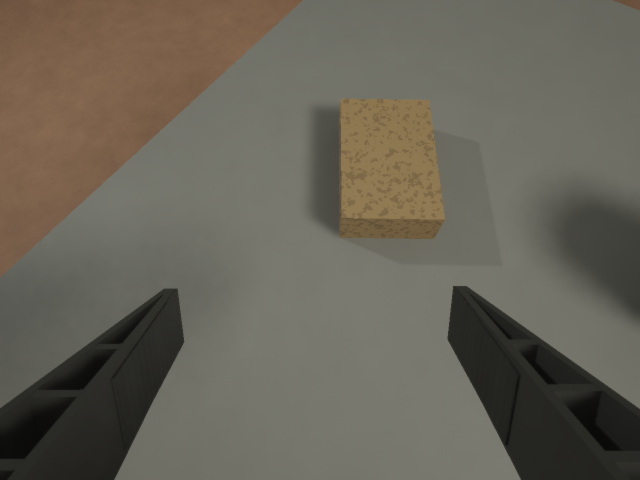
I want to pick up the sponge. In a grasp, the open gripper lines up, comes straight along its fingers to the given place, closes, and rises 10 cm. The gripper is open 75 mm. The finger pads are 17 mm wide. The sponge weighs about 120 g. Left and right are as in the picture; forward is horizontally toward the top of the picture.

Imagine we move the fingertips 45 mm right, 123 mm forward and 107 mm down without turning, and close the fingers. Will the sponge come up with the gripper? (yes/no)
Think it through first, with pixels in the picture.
Open fingertips: (329, 172) and (446, 171)
Their height above the table: 21 mm
Way in: clear.
The fingers overlap it by 16 mm from their tips.
Width at the pads: 61 mm
Once gripped, the pads press on it head-on.
Weight: about 120 g
Center of mass: (385, 166)
The pads can hold that.
Answer: yes
